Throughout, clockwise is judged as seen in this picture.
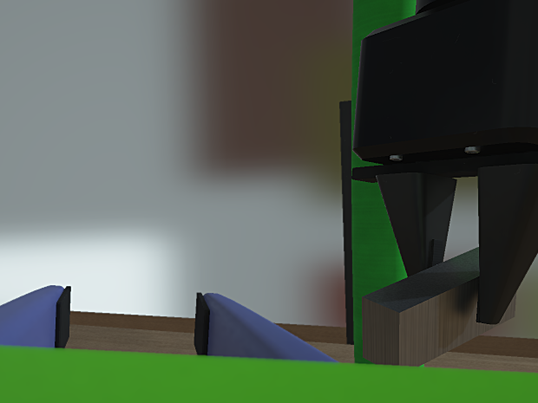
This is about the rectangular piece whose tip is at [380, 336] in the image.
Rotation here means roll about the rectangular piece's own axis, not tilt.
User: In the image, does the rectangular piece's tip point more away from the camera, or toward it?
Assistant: toward

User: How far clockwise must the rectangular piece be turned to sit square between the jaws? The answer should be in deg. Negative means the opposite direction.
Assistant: -13

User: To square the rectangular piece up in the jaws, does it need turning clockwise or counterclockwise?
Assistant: counterclockwise
